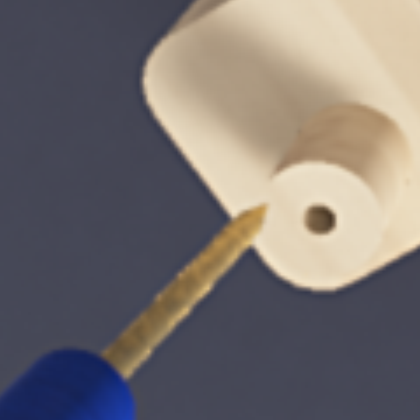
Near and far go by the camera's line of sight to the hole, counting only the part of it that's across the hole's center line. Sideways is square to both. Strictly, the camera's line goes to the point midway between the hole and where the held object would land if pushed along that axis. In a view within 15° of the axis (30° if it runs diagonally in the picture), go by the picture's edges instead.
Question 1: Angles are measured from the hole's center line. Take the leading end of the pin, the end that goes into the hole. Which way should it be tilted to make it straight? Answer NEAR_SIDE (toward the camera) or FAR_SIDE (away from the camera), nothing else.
NEAR_SIDE
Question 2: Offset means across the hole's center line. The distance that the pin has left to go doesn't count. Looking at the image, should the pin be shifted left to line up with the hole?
No
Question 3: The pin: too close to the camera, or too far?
Too close
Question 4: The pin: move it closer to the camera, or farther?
Farther
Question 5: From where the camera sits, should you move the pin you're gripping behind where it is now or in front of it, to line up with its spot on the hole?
Behind
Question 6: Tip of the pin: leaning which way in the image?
Right
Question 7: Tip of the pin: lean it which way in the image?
Left
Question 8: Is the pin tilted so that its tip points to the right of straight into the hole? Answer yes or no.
yes
